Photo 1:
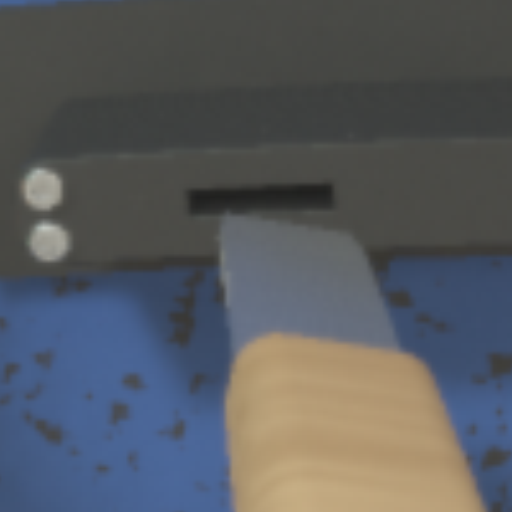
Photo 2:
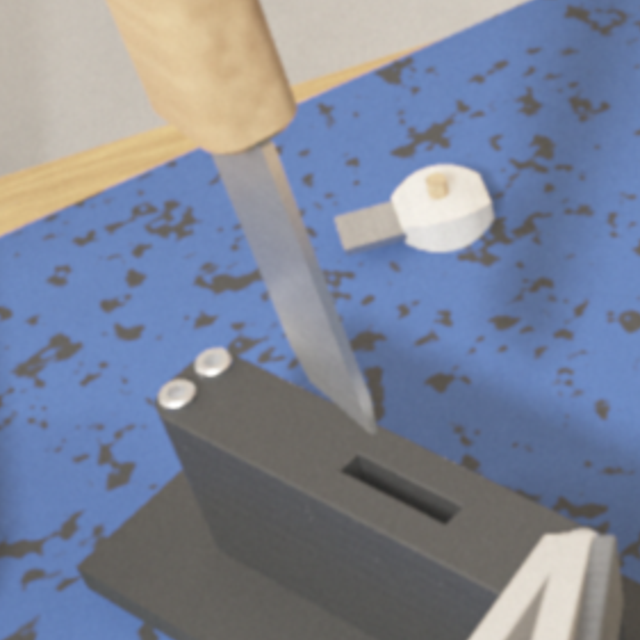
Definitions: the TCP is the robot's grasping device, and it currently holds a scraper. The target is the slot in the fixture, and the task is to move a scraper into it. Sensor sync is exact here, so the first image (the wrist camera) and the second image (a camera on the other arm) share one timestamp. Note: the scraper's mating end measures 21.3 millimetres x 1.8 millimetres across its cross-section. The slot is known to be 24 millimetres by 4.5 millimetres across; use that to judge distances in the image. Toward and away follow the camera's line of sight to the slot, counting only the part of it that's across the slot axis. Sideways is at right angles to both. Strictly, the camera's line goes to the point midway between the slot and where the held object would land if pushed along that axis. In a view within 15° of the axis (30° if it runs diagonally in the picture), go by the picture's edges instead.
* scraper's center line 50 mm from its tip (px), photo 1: (322, 366)
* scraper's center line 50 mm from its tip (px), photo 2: (245, 159)
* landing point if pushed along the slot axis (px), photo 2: (370, 489)
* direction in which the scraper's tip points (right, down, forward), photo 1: [-0.04, -0.47, 0.88]
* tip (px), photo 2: (343, 406)
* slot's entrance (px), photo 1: (261, 200)
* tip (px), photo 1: (287, 226)
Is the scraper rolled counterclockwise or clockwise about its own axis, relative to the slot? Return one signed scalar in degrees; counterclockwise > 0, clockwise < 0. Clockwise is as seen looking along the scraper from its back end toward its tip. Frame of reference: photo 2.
-14.5
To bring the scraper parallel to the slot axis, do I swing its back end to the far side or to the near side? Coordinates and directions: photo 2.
near side
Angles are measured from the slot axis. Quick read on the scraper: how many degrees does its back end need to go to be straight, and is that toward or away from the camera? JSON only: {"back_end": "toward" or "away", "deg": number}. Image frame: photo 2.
{"back_end": "toward", "deg": 3.7}
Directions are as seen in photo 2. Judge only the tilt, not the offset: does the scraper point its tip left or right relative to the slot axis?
right
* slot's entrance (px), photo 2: (400, 487)
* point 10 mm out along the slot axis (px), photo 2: (388, 449)
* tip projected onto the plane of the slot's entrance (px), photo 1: (286, 182)
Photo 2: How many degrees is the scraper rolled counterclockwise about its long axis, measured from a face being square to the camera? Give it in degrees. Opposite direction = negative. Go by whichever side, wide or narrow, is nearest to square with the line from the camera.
+18.7
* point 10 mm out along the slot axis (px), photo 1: (260, 221)
